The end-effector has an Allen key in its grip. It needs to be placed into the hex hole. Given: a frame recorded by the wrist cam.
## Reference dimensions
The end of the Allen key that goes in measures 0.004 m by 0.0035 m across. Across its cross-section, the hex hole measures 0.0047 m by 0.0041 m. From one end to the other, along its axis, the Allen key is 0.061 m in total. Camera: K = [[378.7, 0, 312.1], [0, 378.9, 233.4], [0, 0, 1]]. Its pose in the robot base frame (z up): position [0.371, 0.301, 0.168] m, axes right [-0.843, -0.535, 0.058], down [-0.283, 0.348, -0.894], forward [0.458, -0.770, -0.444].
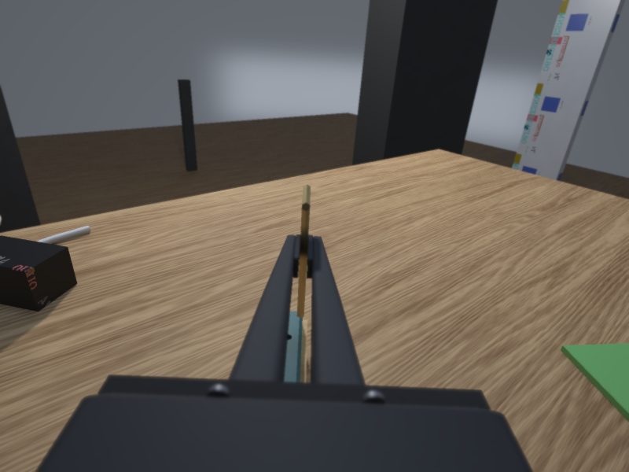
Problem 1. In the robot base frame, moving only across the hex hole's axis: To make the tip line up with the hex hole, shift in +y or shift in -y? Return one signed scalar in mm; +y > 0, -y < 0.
+3.6
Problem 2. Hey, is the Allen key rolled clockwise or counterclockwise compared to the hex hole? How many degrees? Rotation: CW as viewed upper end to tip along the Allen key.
Can't tell exactly from this view: probably between 38° clockwise and 5° counterclockwise. A closer look or another angle would help.
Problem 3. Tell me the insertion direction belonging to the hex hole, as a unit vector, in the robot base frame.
[0.00, 0.00, -1.00]
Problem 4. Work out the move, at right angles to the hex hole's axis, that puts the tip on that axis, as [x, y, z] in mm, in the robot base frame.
[4.7, 3.6, 0.0]
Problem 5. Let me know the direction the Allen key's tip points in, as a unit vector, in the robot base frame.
[0.00, -0.01, -1.00]
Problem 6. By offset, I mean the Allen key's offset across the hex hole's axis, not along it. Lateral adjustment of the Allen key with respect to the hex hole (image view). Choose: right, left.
Left
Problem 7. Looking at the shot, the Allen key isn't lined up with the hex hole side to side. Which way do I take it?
Left
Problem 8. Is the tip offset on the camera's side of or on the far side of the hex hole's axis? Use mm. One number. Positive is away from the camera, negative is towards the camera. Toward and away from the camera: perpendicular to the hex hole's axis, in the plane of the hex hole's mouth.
+0.5
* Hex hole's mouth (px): (287, 337)
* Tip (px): (300, 315)
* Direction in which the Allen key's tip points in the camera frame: [-0.05, 0.89, 0.45]
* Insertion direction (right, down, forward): [-0.06, 0.89, 0.44]
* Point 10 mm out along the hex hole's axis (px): (288, 321)
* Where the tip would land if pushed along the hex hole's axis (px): (299, 336)
